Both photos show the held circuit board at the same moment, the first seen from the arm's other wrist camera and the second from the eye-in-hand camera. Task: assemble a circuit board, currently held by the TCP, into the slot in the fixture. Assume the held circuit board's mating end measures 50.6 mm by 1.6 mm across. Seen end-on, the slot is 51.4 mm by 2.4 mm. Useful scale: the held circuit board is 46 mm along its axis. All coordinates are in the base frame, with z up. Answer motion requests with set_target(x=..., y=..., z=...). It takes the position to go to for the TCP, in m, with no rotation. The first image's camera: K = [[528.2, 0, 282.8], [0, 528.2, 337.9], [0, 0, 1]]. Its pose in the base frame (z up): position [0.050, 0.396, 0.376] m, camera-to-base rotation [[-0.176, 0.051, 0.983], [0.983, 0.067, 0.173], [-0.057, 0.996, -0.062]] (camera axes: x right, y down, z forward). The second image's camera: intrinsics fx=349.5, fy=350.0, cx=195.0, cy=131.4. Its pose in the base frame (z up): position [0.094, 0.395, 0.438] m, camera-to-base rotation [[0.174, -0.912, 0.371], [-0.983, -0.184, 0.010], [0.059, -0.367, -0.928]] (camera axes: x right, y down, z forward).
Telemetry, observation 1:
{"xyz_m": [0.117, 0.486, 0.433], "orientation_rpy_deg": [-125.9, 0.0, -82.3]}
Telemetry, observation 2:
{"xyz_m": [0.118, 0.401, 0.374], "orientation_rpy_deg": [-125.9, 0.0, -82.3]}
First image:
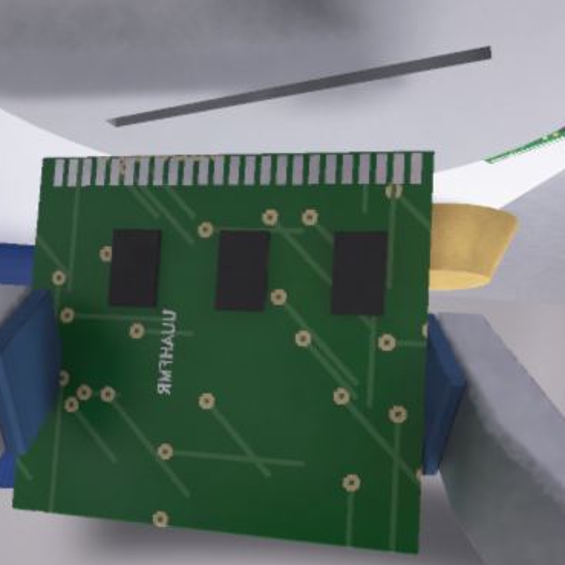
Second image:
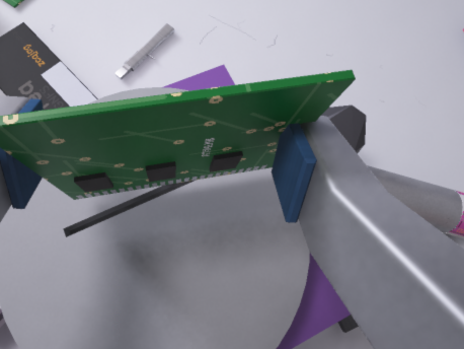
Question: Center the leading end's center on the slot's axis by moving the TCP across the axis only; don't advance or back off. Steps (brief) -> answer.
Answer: Now at [0.118, 0.401, 0.374]
Move by [-0.002, 0.005, 0.000]
x: 0.118 - 0.002 = 0.116
y: 0.401 + 0.005 = 0.406
z: 0.374 + 0.000 = 0.374
Final answer: set_target(x=0.116, y=0.406, z=0.374)
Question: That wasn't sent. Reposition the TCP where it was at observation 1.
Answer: set_target(x=0.117, y=0.486, z=0.433)
